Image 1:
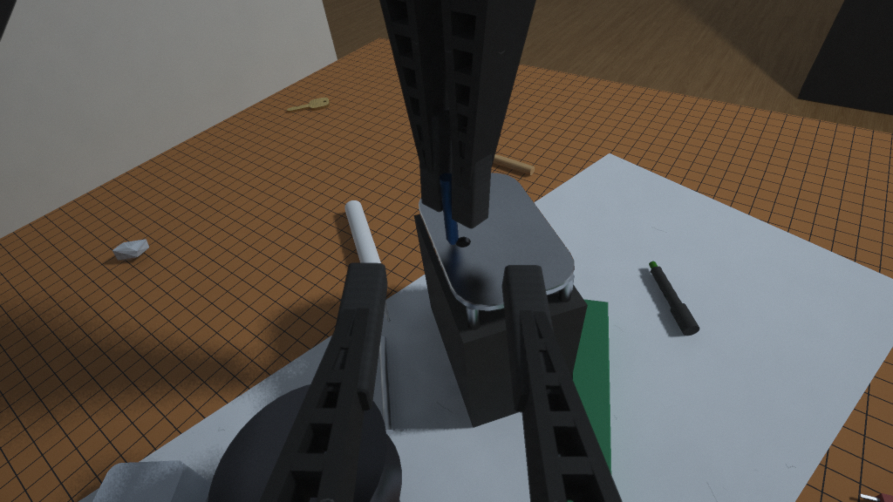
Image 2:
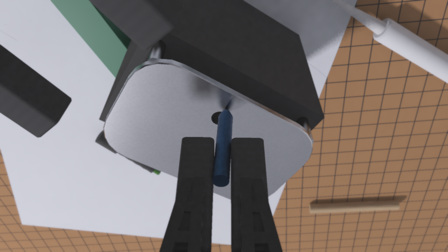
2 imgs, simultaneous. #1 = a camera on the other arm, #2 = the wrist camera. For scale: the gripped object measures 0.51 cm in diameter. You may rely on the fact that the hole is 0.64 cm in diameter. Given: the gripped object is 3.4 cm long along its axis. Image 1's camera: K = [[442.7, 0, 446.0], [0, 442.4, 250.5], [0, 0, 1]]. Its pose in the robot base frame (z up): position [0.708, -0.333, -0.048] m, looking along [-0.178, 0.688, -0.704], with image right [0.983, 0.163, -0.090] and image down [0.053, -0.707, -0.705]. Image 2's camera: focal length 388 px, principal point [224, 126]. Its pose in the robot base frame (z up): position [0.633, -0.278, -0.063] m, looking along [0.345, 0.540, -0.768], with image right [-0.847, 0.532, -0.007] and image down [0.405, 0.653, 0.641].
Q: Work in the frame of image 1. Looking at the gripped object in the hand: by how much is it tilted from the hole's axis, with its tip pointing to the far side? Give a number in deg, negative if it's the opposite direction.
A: 3
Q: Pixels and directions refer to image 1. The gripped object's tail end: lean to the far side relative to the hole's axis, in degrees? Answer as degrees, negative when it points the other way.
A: -3
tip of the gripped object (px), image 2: [226, 112]
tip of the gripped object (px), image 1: [452, 242]
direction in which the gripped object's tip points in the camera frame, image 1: [0.07, 0.67, 0.74]
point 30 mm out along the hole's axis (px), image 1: [457, 182]
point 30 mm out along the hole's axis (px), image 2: [218, 179]
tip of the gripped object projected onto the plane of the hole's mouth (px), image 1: [453, 244]
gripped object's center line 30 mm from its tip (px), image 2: [221, 171]
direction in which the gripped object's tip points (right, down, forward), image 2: [0.05, -0.62, 0.78]
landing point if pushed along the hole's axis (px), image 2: [226, 110]
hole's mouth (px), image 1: [463, 242]
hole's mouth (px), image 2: [219, 118]
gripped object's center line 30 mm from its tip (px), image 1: [447, 185]
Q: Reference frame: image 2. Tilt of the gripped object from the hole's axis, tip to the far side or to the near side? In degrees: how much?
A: far side, 2 degrees
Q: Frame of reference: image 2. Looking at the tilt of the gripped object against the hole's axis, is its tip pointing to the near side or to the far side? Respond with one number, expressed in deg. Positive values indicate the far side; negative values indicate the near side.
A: 2
